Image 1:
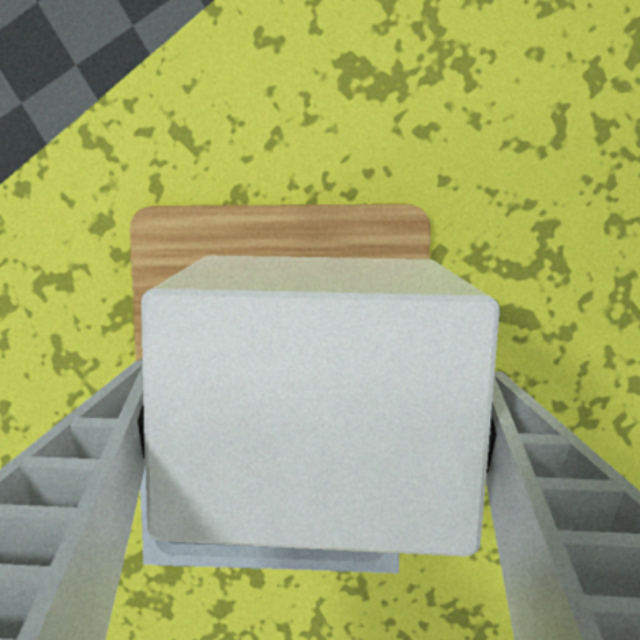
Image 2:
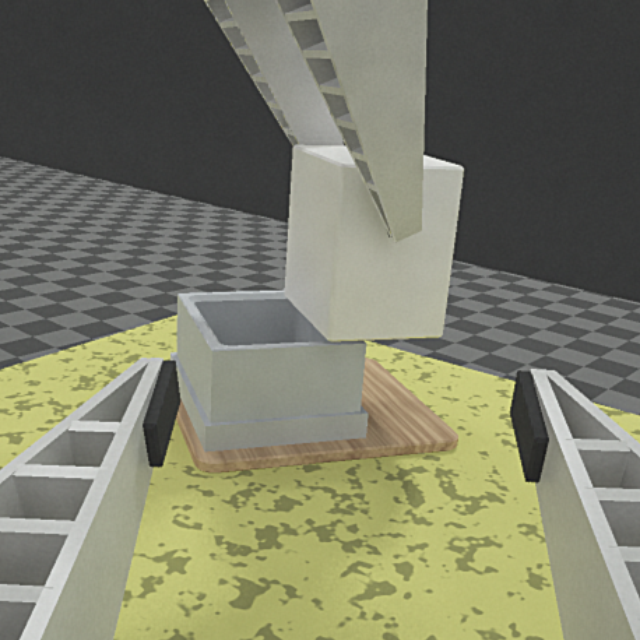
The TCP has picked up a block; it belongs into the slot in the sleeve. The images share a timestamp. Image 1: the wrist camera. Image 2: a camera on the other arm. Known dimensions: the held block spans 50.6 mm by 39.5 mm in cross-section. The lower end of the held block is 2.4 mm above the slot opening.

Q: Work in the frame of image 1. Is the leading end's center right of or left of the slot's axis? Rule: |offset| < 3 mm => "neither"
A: right

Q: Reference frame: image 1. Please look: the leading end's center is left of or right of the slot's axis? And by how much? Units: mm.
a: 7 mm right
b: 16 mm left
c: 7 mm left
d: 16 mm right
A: a

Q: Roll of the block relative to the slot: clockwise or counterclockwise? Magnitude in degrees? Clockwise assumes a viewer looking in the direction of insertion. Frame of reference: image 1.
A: clockwise, 1°

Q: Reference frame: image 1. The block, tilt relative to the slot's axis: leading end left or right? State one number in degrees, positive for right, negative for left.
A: 0

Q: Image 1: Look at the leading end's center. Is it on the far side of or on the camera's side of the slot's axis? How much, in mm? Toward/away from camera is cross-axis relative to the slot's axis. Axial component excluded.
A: camera's side, 31 mm

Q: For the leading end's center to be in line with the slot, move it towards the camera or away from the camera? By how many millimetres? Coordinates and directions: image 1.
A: away, 31 mm
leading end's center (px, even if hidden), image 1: [315, 347]
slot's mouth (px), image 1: [268, 471]
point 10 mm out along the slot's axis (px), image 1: [265, 488]
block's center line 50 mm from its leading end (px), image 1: [313, 419]
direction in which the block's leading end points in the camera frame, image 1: [0.08, -0.21, 0.97]
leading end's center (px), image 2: [358, 315]
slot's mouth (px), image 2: [265, 315]
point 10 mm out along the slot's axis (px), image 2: [266, 287]
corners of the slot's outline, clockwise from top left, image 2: [193, 296], [297, 293], [346, 337], [224, 343]
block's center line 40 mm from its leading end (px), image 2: [369, 198]
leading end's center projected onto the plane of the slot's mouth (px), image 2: [357, 322]
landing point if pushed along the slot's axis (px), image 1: [315, 345]
